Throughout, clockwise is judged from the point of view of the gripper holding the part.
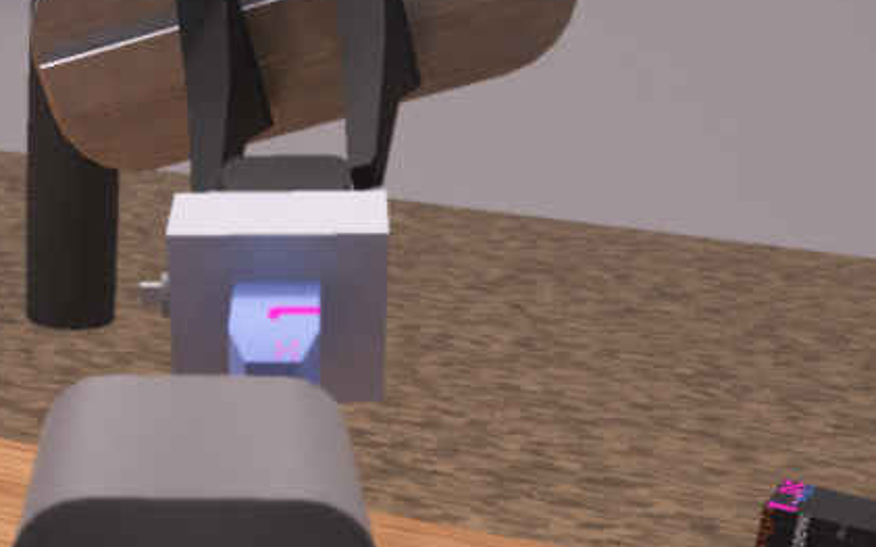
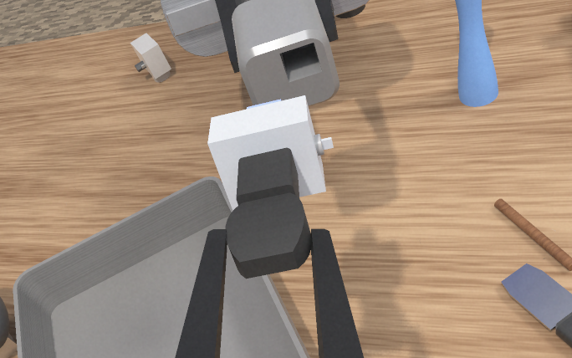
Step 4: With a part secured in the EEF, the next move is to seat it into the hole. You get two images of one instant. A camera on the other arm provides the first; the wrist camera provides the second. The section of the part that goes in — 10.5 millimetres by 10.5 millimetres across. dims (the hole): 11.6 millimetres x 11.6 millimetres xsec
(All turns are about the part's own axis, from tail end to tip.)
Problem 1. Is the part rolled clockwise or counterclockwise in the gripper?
Counterclockwise
